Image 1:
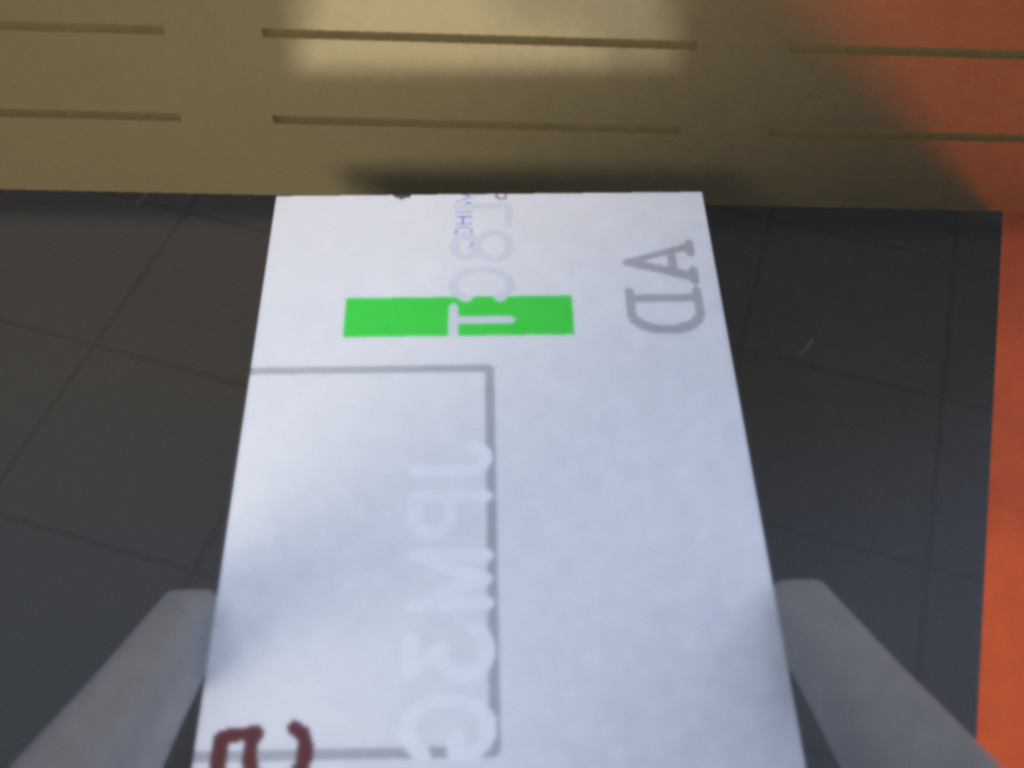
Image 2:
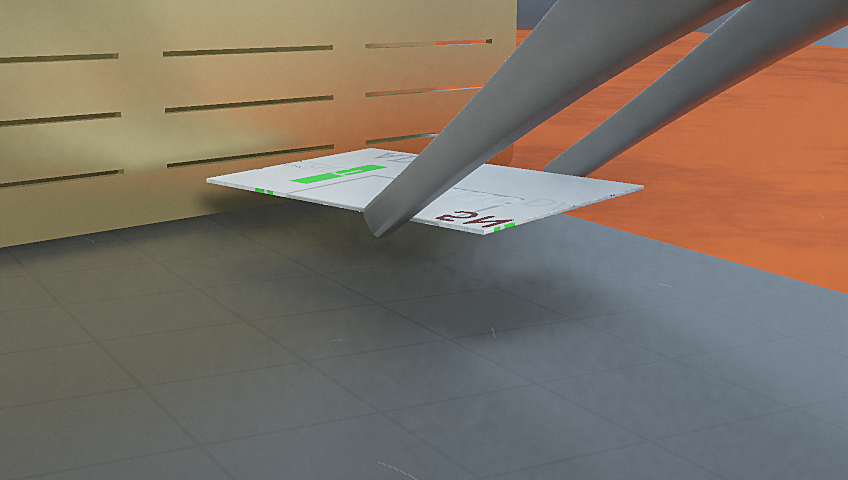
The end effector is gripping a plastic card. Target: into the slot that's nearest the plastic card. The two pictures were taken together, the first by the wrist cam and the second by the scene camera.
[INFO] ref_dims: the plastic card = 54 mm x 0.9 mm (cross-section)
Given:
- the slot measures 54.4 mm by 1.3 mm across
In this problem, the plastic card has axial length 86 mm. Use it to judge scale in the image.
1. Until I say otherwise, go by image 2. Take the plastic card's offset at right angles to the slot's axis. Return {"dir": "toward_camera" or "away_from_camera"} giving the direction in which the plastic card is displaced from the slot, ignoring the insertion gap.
{"dir": "away_from_camera"}
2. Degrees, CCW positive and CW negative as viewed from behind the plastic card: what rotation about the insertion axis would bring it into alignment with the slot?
-2.5°
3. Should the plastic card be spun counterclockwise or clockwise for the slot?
Clockwise
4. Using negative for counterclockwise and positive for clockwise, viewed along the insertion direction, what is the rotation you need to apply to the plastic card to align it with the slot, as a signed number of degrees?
+2.5°
